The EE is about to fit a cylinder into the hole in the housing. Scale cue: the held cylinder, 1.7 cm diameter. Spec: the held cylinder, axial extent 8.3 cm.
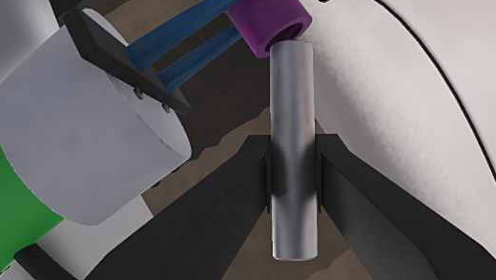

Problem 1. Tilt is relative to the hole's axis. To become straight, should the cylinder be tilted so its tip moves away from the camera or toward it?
It should be tilted so its tip moves toward the camera.

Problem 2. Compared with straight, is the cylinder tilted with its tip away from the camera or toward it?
It's tilted with its tip away from the camera.

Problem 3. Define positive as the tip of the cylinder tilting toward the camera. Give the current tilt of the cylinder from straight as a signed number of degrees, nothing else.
-11

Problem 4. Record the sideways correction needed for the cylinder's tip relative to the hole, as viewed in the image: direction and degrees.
Left, 32°

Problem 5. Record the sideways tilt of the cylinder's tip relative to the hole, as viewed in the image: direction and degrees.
Right, 32°

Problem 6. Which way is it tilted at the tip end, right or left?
right
